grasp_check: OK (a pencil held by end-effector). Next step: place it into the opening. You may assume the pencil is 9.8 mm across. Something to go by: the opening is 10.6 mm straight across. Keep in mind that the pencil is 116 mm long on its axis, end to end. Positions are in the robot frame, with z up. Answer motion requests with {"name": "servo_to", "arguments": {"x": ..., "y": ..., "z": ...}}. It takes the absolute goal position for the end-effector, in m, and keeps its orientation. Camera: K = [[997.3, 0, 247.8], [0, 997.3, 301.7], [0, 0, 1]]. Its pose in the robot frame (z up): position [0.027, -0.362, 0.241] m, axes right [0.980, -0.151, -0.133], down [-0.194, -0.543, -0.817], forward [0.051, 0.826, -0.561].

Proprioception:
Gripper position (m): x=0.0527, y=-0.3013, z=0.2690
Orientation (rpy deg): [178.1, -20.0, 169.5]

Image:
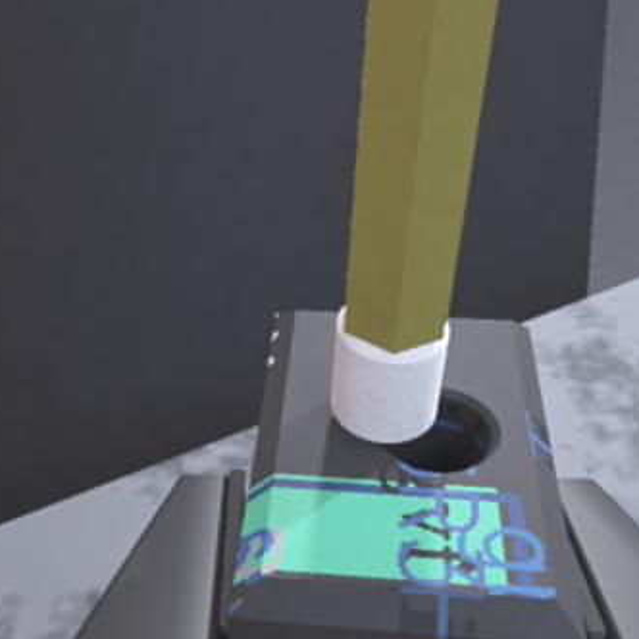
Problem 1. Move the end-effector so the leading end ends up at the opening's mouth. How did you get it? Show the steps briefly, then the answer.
Now at x=0.0527, y=-0.3013, z=0.2690
Move by x=0.0044, y=-0.0026, z=-0.0009
x: 0.0527 + 0.0044 = 0.0571
y: -0.3013 - 0.0026 = -0.3039
z: 0.2690 - 0.0009 = 0.2681
Answer: {"name": "servo_to", "arguments": {"x": 0.0571, "y": -0.3039, "z": 0.2681}}

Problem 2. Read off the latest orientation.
[178.1, -20.0, 169.5]
